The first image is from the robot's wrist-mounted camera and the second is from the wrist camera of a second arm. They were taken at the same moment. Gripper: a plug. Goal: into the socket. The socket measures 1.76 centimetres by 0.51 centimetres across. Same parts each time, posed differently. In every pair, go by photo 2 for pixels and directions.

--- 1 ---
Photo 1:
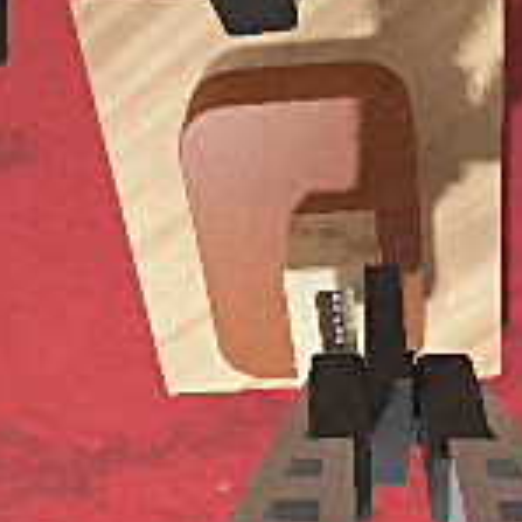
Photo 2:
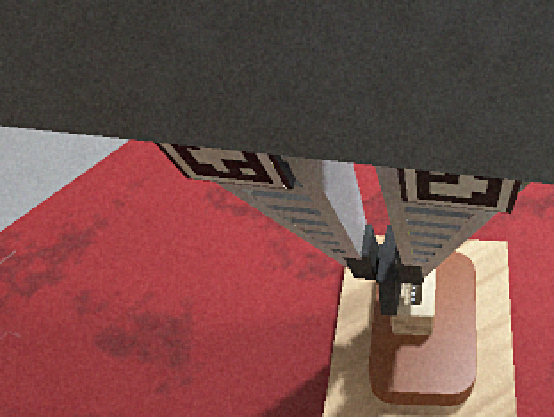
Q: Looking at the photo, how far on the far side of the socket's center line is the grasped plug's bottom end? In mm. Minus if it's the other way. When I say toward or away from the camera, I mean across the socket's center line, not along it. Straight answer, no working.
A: -4

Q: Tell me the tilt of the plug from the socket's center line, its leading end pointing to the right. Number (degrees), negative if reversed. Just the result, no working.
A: 0

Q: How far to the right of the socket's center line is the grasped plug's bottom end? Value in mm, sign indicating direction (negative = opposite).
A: -6
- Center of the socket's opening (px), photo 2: (414,279)

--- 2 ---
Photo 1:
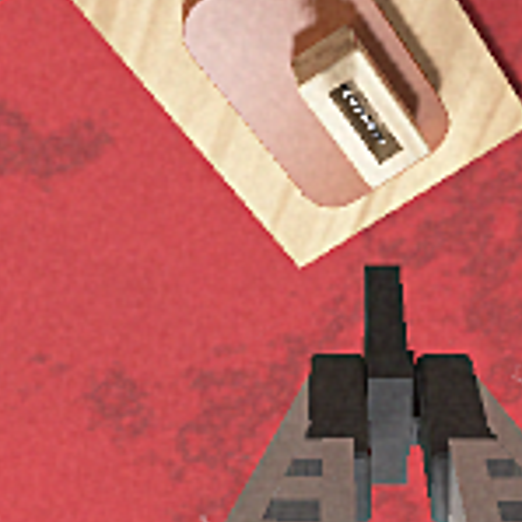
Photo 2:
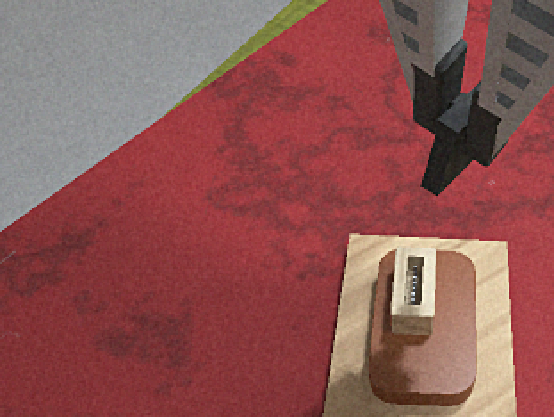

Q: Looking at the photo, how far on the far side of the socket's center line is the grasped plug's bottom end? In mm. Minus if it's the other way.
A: 0

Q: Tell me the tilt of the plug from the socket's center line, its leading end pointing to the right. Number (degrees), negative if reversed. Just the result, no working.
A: -11

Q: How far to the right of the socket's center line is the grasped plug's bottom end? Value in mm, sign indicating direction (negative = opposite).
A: 8
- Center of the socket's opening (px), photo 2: (414,279)

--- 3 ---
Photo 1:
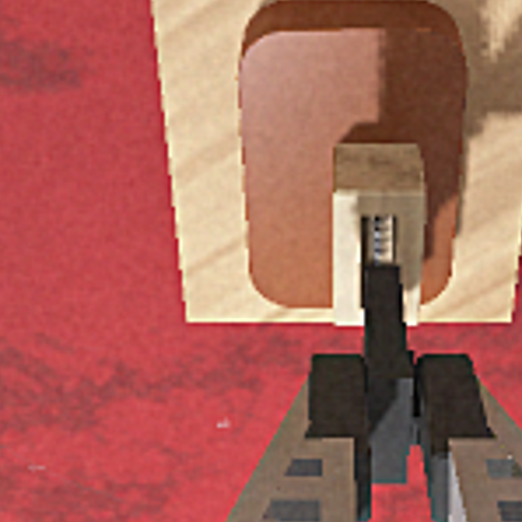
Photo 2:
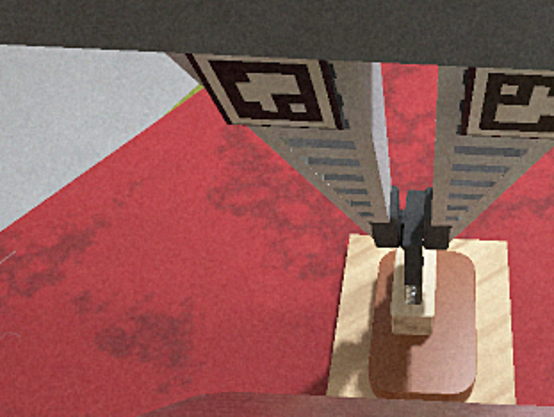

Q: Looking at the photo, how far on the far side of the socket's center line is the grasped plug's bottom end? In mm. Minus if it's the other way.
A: 0

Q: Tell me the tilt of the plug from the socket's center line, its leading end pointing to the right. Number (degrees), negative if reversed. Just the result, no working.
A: 0

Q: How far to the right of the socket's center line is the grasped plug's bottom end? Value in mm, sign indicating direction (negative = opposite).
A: 0
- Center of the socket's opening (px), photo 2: (414,279)

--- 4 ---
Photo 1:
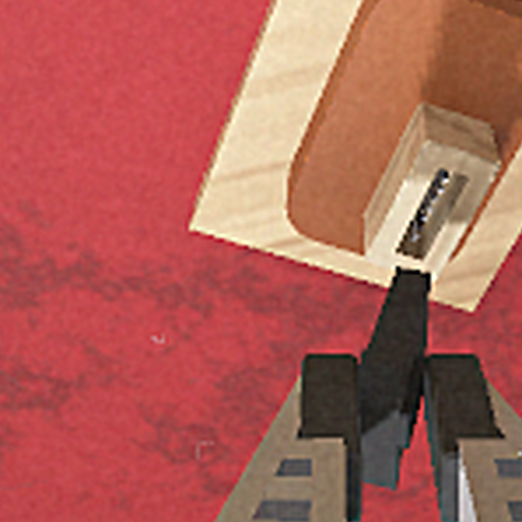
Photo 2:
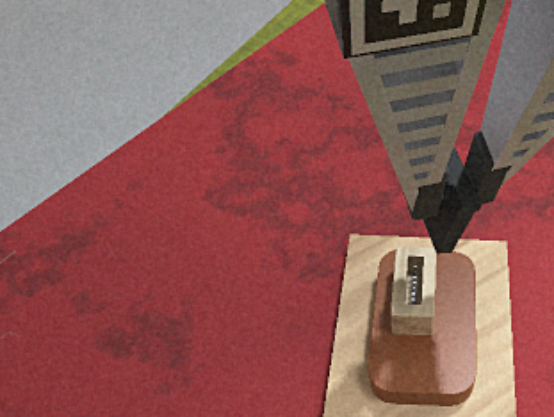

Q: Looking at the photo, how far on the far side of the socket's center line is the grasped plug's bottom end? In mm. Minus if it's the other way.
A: 0

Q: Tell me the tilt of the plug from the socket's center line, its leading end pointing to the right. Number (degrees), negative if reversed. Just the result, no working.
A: -16

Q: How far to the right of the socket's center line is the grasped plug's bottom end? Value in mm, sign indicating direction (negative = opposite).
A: 5
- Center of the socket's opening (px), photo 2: (414,279)

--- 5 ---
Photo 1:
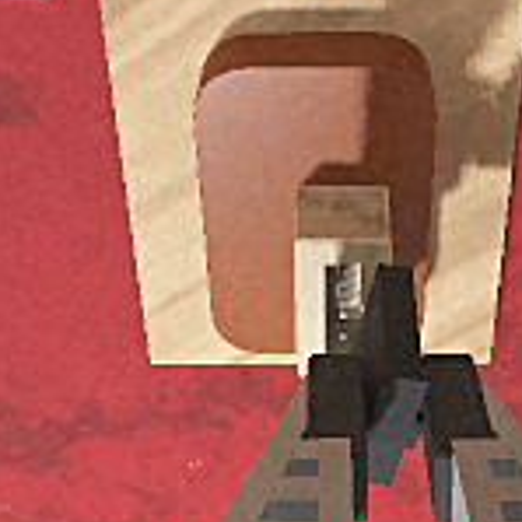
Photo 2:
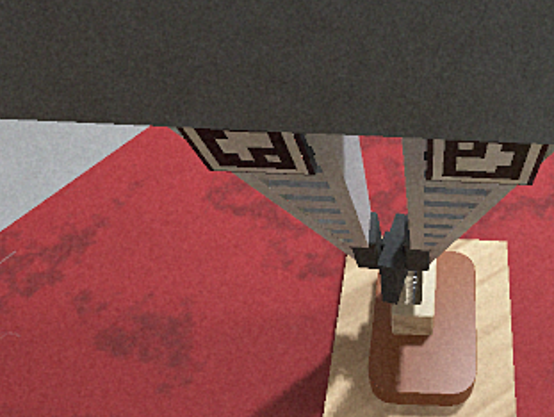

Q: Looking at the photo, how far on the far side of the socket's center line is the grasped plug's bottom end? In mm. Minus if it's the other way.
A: 0

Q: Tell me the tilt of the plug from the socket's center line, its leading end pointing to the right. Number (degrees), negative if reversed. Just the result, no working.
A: 0

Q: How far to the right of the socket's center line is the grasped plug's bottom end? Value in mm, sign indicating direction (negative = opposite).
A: -5
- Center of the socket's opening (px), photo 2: (414,279)

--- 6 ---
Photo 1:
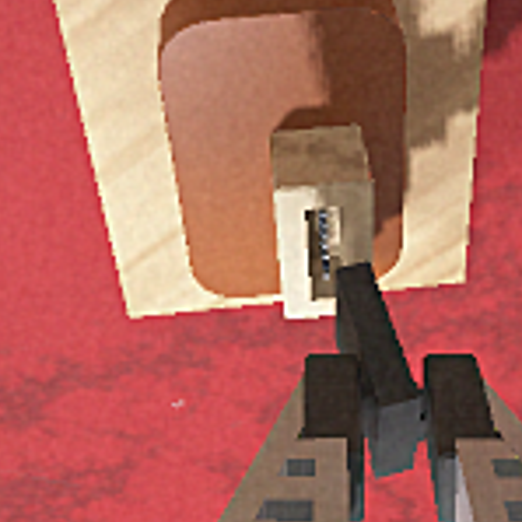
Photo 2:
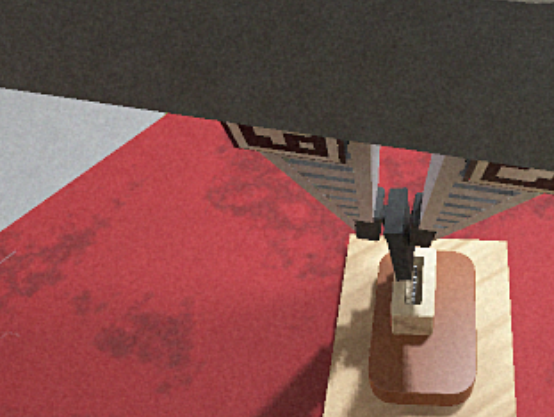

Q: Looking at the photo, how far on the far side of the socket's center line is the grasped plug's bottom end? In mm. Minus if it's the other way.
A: 3

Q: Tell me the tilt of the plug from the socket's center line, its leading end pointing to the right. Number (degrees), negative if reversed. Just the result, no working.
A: 8

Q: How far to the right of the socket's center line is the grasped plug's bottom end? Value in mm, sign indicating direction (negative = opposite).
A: -2
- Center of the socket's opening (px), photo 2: (414,279)
